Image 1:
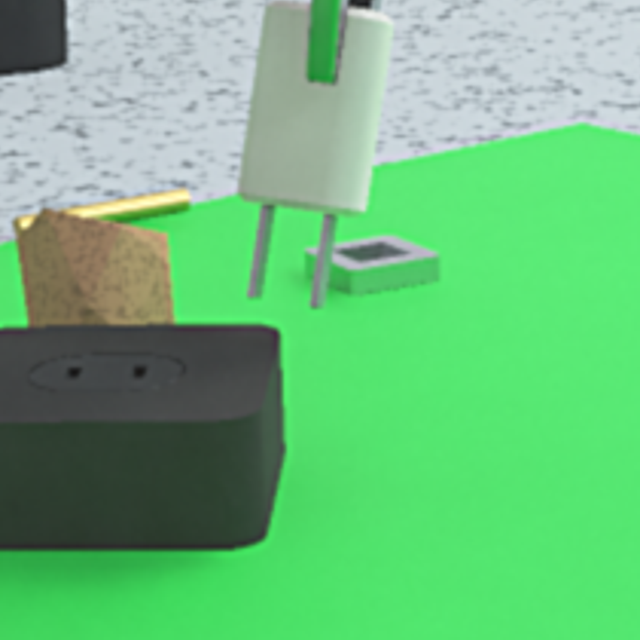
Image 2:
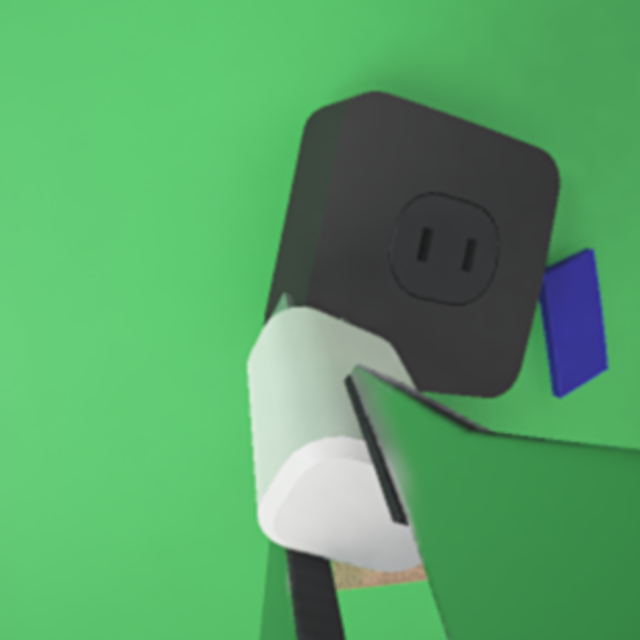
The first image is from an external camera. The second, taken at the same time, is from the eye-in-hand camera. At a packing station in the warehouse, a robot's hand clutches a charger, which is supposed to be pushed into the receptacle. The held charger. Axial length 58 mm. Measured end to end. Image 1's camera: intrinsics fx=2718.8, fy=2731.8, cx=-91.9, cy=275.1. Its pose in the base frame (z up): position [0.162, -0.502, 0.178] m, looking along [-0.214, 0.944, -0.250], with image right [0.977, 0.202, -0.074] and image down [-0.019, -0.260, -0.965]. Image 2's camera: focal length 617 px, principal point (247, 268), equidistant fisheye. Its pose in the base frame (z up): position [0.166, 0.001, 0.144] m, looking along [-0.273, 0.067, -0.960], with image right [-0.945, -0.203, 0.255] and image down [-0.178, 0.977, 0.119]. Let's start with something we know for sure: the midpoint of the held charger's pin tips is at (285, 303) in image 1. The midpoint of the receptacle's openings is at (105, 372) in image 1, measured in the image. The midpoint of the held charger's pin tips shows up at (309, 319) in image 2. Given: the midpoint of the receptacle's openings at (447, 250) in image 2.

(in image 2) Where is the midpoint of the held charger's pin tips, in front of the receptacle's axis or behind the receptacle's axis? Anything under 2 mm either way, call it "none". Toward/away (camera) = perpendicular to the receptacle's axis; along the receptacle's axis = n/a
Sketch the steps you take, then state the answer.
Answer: Image 2: tip at (309, 319), receptacle at (447, 250)
Image 1: tip at (285, 303), receptacle at (105, 372)
Let g be the gap along the axis, d the offset away from image 2's camera, and s the offset downward in image 2
s ≈ 22.6 mm
In image 2 it looks -24.3 mm out along the axis: 0.56 g + 0.82 d - 0.12 s = -24.3
In image 1 it looks 11.5 mm out along the axis: 0.96 g + 0.07 d + 0.28 s = 11.5
Solving: g = 7.7 mm, d = -31.6 mm
Final answer: in front

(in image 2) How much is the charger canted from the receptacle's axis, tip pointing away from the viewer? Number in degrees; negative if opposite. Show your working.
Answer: Tip at (309, 319)
50 mm back along its center line: (357, 477)
If it were straight, that would be at (447, 397)
The difference has a component of 48.8 px toward the viewer
At about 6.59 px/mm, that's 48.8 / 6.59 = 7.4 mm
Its rear end leans asin(7.4 / 50) = 9° that way, so its tip points away from the viewer
Final answer: 9

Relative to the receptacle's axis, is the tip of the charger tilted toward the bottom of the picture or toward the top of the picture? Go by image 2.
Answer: up

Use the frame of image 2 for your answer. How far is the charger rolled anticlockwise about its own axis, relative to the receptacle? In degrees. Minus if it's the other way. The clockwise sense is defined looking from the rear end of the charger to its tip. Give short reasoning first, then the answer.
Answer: Across its tip, its midline runs from (276, 305) to (340, 332)
Matched to the receptacle, that would run from (274, 312) to (343, 326)
So it's rolled about 11° clockwise
Final answer: -11

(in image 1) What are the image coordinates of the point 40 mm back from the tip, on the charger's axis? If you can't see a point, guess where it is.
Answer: (316, 101)

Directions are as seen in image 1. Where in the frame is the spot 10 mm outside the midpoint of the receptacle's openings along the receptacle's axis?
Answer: (102, 322)

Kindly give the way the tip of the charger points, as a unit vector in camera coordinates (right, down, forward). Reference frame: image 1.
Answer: [-0.15, 0.99, 0.05]

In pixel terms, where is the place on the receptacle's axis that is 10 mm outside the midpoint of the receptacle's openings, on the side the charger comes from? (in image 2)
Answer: (472, 254)

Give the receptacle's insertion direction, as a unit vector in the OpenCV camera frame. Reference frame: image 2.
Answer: [-0.25, -0.12, 0.96]

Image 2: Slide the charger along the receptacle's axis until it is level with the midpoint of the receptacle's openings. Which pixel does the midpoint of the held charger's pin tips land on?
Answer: (296, 312)

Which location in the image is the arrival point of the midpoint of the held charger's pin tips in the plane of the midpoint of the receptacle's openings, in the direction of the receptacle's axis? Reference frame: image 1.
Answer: (286, 341)

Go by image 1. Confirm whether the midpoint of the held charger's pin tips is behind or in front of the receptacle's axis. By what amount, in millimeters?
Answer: behind, 15.7 mm

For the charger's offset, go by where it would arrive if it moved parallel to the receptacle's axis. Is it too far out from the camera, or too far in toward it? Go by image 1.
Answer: Too far out from the camera, 15.7 mm.
